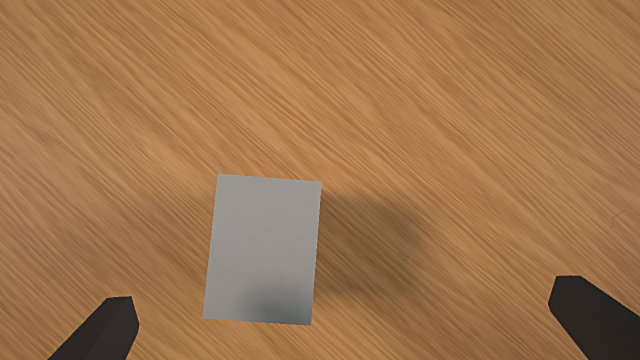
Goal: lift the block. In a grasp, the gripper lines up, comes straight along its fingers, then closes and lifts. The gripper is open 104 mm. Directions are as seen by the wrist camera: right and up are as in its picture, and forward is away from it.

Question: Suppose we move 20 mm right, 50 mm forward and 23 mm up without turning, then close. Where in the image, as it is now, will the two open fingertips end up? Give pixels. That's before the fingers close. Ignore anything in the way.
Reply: [254, 202] and [520, 192]

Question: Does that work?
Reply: No

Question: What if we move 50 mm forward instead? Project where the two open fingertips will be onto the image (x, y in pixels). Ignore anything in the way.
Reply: [202, 263] and [470, 251]

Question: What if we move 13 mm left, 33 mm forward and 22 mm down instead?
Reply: [145, 340] and [452, 324]
